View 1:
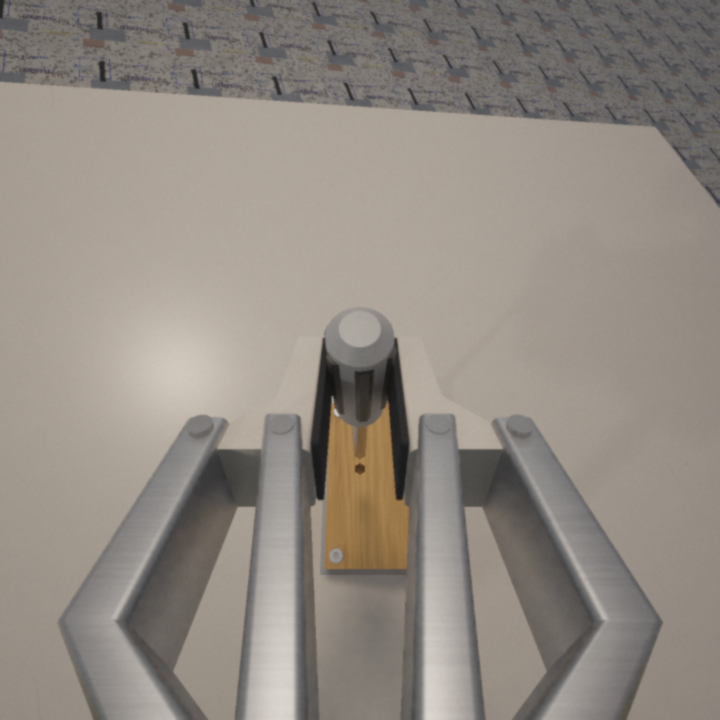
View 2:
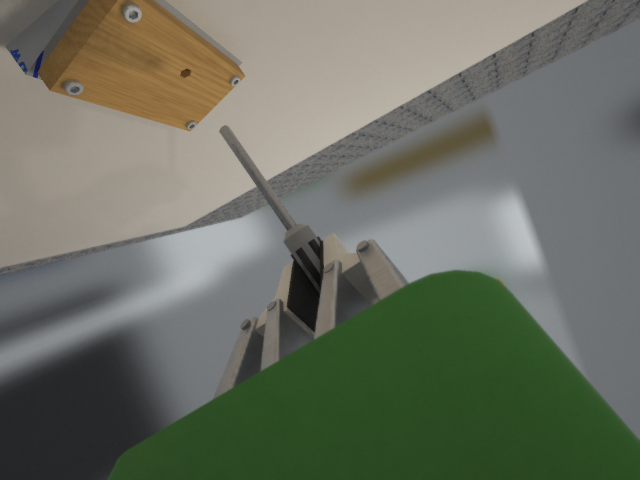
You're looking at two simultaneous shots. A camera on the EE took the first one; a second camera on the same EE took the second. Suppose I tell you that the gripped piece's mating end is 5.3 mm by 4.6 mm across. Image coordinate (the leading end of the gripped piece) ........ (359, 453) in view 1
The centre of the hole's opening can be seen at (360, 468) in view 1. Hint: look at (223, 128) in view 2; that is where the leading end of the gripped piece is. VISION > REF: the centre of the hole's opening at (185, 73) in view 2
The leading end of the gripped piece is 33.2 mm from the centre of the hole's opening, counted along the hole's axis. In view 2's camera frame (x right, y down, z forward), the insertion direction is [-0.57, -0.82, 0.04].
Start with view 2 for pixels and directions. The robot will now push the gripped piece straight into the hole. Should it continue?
Yes. It's lined up and straight, so push it straight in.
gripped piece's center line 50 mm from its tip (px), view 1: (359, 416)
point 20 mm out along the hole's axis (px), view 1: (359, 459)
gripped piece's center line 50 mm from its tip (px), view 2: (281, 213)
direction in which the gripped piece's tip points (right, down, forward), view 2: [-0.57, -0.82, 0.04]
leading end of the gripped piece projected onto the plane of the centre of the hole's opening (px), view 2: (185, 73)
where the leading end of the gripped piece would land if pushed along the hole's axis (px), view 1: (360, 469)
